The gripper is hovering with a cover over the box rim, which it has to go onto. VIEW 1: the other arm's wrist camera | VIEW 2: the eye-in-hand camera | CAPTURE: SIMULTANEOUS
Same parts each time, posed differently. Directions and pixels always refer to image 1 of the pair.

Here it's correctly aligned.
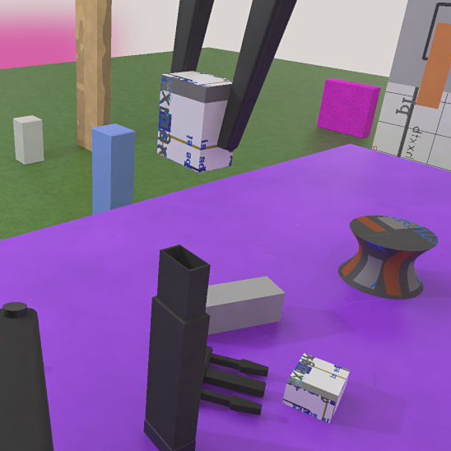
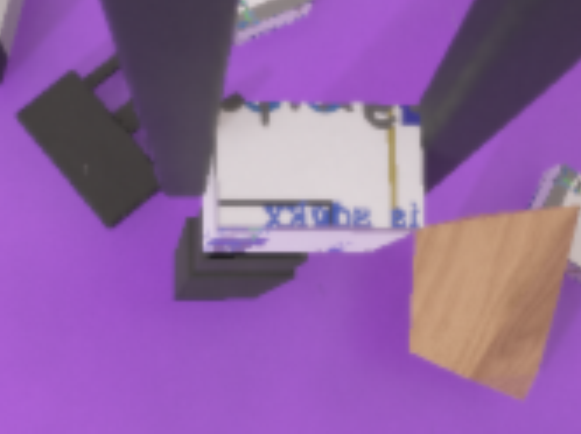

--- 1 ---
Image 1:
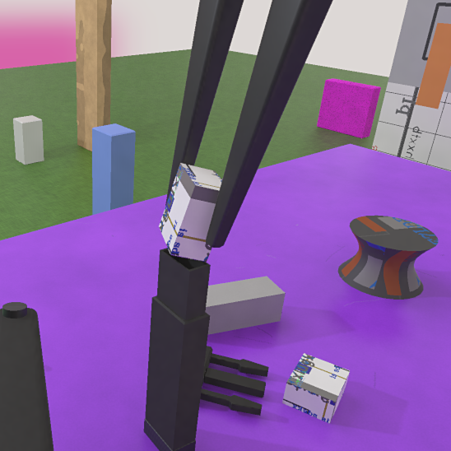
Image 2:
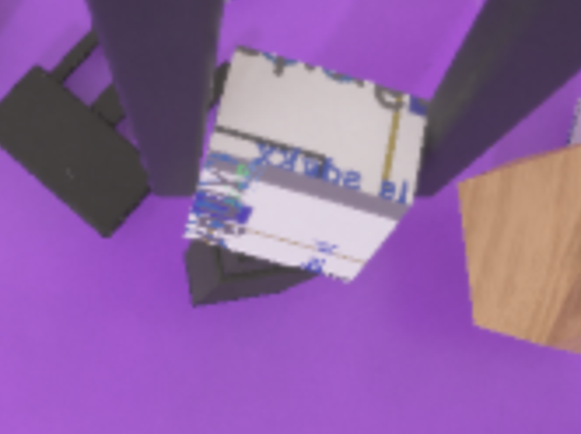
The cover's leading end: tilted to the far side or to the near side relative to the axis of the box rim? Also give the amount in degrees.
4° to the near side
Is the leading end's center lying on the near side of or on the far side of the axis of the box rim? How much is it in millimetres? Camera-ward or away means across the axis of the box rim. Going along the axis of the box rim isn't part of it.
3 mm to the far side
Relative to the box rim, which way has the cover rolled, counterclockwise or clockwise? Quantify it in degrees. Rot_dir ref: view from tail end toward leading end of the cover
25° clockwise
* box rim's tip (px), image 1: (184, 257)
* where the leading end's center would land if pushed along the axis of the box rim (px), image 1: (180, 253)

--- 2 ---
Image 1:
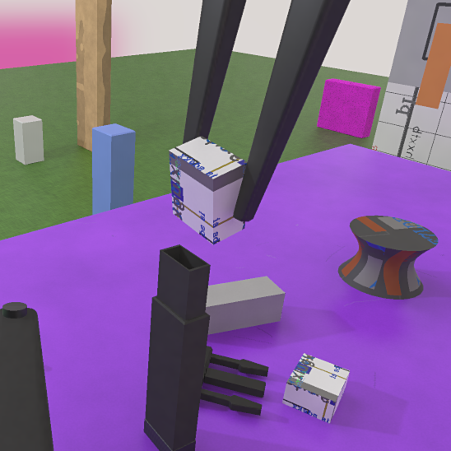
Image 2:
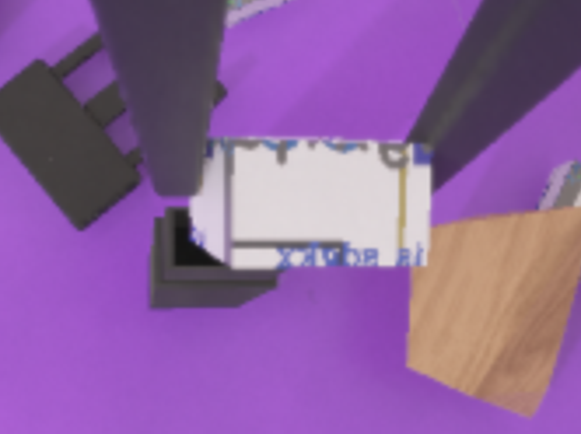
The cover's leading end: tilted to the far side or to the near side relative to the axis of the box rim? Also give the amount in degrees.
14° to the far side
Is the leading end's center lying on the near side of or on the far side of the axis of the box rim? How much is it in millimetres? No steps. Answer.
0 mm
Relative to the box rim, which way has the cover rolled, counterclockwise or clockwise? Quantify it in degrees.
0°
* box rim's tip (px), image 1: (184, 257)
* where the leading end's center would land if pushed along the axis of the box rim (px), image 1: (203, 259)
